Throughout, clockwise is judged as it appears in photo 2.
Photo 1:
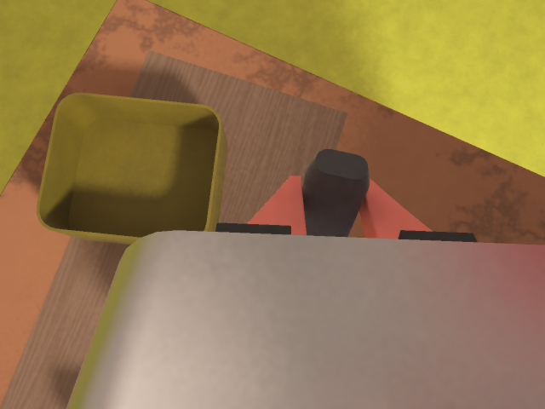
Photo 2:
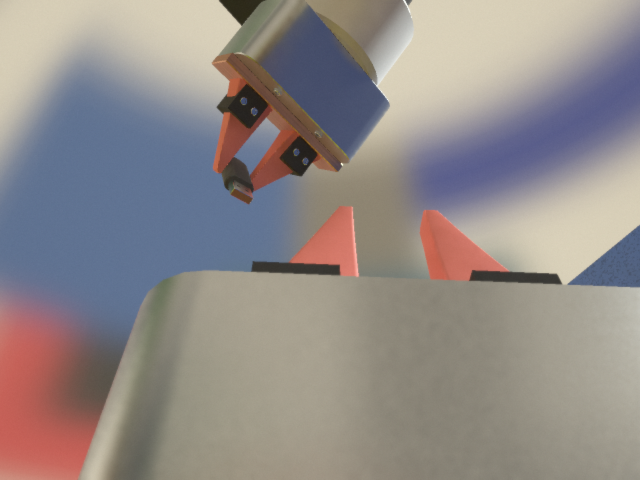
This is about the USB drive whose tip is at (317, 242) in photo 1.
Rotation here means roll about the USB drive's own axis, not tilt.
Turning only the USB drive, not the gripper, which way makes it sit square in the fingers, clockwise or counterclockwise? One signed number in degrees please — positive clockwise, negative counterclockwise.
+11.7

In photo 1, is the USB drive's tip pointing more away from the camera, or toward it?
Away
